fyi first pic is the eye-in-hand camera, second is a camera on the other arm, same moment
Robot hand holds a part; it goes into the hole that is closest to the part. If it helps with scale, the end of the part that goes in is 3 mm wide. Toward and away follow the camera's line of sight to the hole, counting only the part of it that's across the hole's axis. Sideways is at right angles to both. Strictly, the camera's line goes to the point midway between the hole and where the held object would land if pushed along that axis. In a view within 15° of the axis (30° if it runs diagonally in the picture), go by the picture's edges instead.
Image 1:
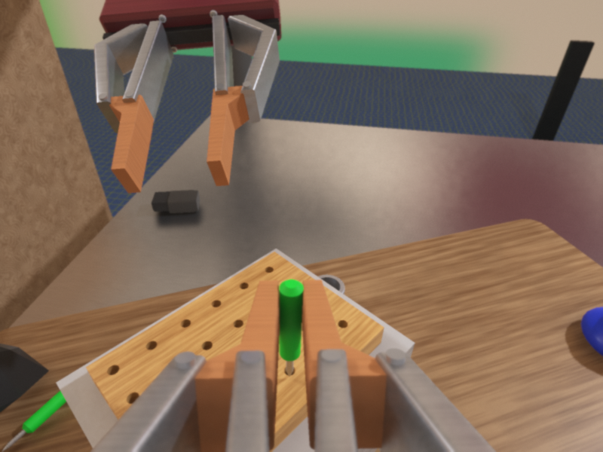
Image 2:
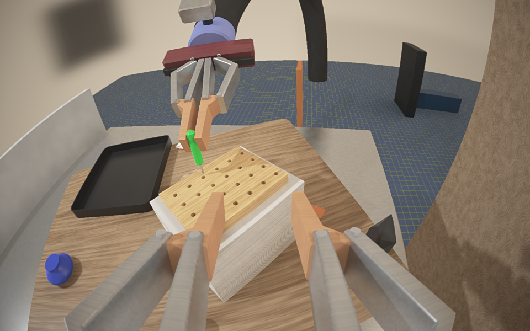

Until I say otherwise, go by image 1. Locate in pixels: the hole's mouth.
(289, 370)

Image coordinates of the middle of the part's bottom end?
(289, 376)

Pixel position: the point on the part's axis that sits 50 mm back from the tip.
(291, 290)

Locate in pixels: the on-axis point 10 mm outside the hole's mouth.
(289, 356)

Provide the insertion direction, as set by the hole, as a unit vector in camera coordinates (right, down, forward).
[-0.01, 0.80, 0.60]

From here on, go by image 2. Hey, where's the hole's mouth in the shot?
(203, 177)

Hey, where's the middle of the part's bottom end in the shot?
(203, 174)

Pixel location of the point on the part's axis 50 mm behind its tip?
(190, 133)

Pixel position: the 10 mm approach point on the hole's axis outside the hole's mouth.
(201, 169)

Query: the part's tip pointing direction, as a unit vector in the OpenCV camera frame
[0.09, 0.78, 0.62]

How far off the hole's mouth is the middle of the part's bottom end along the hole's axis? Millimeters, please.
1 mm

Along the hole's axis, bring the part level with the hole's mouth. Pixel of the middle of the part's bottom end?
(203, 175)

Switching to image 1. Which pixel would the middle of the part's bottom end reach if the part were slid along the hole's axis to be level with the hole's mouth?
(289, 377)

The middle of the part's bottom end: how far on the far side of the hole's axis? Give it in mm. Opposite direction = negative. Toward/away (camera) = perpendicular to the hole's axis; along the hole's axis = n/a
-3

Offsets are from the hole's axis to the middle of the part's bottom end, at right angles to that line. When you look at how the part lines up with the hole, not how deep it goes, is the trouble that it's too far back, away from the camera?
No

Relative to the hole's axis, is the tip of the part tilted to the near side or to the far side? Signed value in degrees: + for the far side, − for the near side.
-1

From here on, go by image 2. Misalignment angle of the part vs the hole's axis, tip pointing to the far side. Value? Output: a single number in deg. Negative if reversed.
1

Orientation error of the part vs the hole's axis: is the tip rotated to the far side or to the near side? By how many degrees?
far side, 1°
